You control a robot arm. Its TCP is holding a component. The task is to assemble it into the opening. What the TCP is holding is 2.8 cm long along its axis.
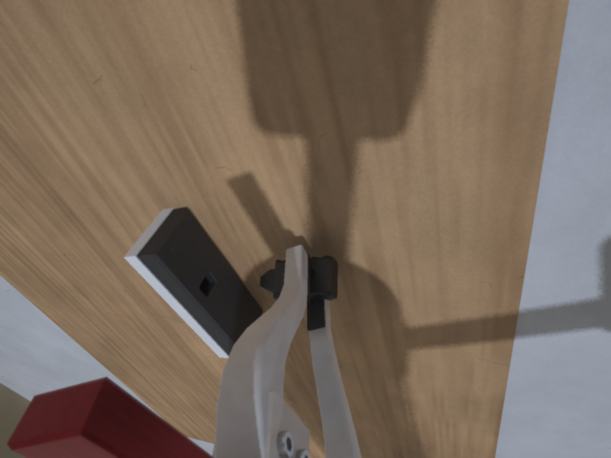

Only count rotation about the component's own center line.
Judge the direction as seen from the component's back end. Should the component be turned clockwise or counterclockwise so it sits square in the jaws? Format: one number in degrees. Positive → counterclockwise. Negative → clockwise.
-24
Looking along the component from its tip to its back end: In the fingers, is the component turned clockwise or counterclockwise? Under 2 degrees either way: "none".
Clockwise
